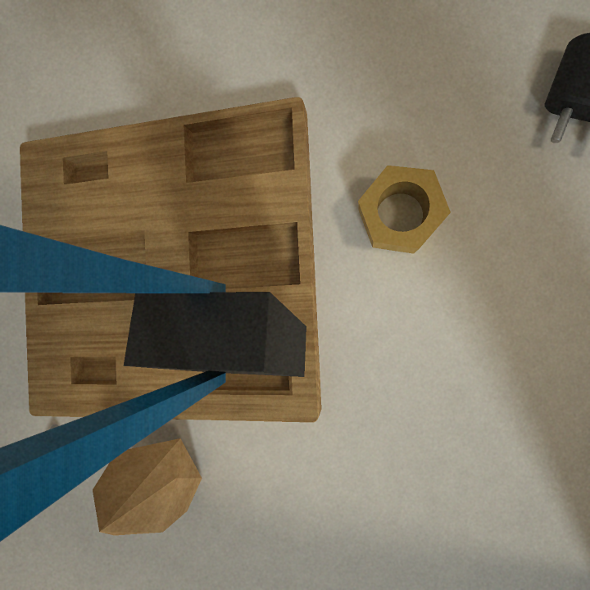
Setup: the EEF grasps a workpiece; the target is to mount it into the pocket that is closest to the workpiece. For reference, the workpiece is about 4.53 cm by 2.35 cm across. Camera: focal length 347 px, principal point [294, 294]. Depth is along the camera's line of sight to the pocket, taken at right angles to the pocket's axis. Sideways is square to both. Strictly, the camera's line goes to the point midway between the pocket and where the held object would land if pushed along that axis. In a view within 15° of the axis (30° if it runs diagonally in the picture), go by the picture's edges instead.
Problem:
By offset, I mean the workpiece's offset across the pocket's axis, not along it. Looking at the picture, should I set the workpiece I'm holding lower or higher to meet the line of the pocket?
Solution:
lower

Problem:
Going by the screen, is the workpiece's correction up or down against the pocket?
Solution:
The correction is down on the screen.

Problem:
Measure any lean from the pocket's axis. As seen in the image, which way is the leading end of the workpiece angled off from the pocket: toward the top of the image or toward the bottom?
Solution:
bottom

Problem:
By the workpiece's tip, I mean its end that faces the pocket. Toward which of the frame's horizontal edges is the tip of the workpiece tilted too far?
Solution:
Toward the bottom edge

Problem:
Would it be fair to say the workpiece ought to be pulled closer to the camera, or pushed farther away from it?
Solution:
pushed

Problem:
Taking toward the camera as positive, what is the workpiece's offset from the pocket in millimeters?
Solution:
20 mm

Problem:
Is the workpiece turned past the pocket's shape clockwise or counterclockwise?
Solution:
clockwise

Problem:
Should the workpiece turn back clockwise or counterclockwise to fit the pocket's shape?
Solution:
counterclockwise

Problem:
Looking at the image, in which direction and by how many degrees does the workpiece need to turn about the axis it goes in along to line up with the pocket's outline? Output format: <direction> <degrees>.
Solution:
counterclockwise 3
